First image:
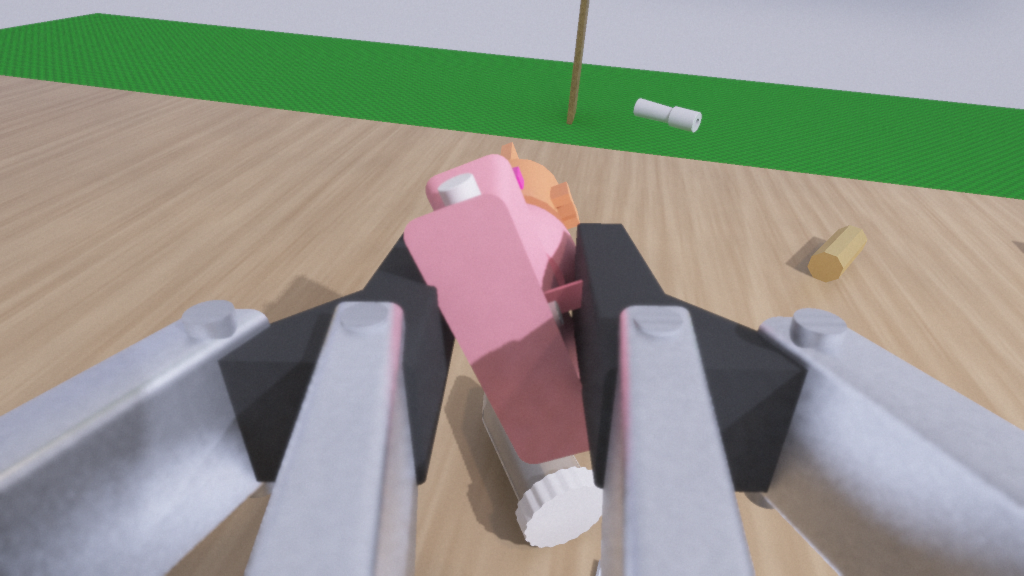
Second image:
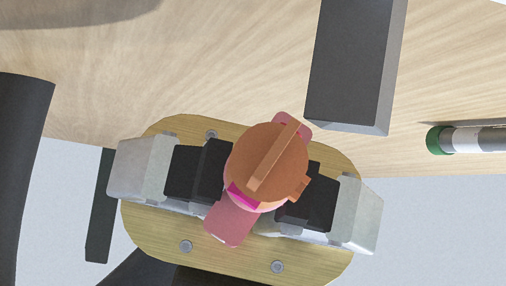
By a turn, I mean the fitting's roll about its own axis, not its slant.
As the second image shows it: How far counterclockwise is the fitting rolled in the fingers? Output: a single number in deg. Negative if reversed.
-22
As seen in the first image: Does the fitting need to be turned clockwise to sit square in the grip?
yes
